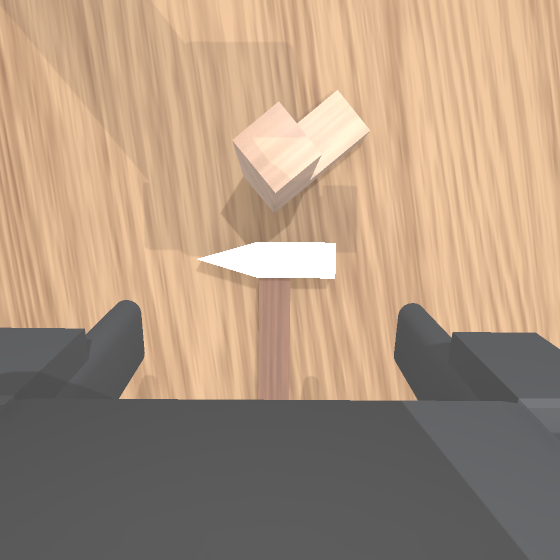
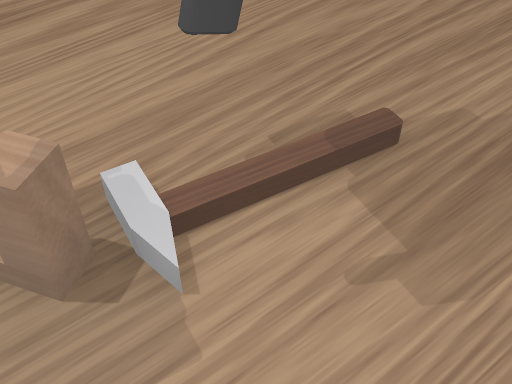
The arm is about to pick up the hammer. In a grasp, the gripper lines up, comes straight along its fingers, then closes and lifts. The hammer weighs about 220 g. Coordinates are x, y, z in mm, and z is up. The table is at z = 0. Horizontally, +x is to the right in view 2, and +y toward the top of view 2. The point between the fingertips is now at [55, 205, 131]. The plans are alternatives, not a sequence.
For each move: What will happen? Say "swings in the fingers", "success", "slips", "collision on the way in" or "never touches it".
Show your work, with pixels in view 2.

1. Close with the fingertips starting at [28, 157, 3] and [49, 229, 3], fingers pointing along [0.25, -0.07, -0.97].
Open fingertips: [123, 291] and [181, 183]
Their height above the table: 3 mm
Way in: a finger hits the stepped wooden block at [23, 177].
Answer: collision on the way in

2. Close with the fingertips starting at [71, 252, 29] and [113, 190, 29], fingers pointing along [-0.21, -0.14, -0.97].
Open fingertips: [219, 120] and [301, 201]
Their height above the table: 29 mm
Way in: clear.
Between the pads: nothing. They close 12 mm short of it.
Answer: never touches it
